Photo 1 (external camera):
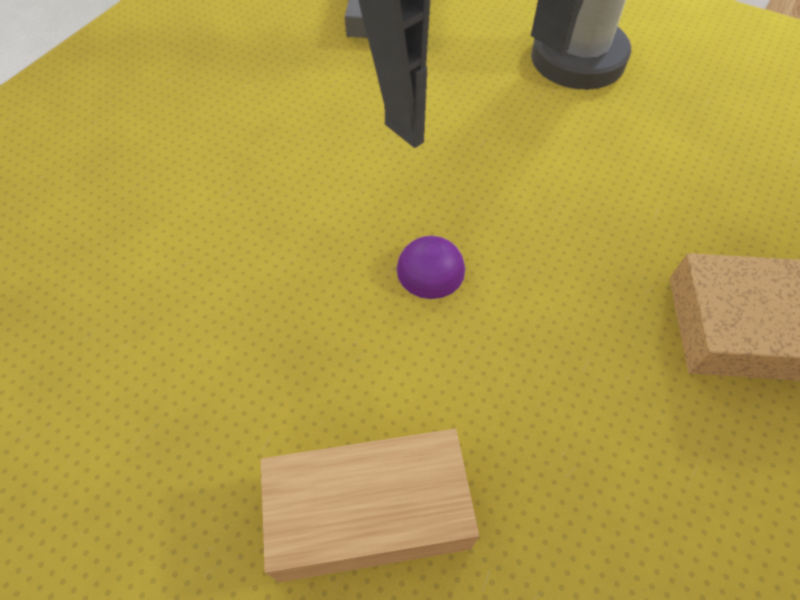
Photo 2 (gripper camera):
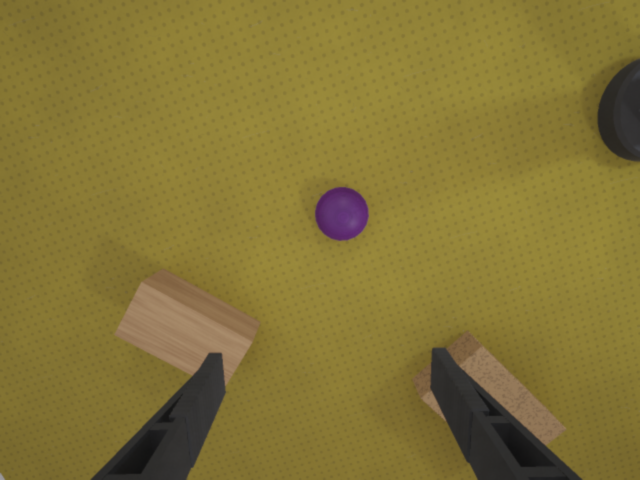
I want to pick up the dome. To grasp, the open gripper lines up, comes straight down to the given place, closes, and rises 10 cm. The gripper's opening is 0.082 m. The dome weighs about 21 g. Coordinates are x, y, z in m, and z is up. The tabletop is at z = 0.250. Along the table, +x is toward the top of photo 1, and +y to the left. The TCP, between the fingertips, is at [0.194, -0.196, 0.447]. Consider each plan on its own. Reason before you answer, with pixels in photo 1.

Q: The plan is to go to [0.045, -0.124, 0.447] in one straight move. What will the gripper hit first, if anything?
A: Path of the gripper's tip: [481, 85] to [271, 420]
Height above the table: 0.197 m to 0.197 m
Nothing is in the way.
Answer: Nothing

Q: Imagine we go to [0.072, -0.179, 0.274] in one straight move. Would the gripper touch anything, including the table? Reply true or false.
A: Path of the gripper's tip: [481, 85] to [429, 481]
Height above the table: 0.197 m to 0.024 m
After 0.191 m, a finger hits the block at [365, 490].
Answer: true

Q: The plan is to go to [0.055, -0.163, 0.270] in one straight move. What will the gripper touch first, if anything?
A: Path of the gripper's tip: [481, 85] to [402, 514]
Height above the table: 0.197 m to 0.020 m
After 0.201 m, a finger hits the block at [338, 517].
Answer: The block

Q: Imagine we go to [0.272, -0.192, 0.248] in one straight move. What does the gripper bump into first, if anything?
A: Path of the gripper's tip: [481, 85] to [439, 230]
Height above the table: 0.197 m to -0.002 m
After 0.193 m, a finger hits the dome at [407, 259].
Answer: The dome
